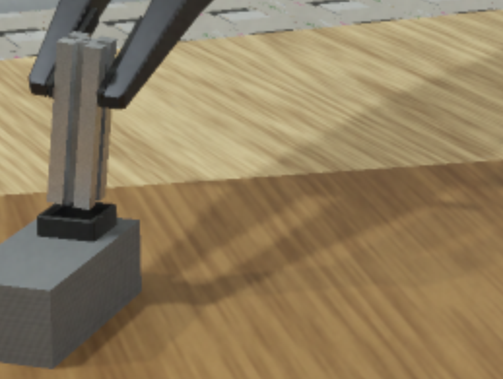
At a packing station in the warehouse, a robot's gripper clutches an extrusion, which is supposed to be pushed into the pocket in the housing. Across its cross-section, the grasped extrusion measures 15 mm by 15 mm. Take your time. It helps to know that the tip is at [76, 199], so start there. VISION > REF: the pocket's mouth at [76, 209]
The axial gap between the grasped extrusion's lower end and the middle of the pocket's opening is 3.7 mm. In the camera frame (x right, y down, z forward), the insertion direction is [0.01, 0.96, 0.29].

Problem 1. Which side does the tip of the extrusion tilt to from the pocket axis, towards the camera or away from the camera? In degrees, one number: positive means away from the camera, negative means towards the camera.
3
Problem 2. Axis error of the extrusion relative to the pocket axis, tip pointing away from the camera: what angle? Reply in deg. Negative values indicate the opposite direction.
3
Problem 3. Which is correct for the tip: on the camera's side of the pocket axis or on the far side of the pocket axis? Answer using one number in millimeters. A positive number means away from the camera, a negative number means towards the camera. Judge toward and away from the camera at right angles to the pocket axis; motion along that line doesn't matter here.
0.1
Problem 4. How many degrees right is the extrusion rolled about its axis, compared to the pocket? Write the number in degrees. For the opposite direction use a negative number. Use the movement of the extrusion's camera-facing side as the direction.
2
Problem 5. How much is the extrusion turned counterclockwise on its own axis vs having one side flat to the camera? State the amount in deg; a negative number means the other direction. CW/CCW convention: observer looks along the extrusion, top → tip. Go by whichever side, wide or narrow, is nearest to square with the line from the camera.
-21
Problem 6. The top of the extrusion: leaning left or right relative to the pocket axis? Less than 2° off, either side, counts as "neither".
Right
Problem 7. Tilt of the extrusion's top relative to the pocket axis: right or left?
Right
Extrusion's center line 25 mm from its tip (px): [81, 127]
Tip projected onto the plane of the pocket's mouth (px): [76, 209]
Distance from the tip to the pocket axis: 0.1 mm
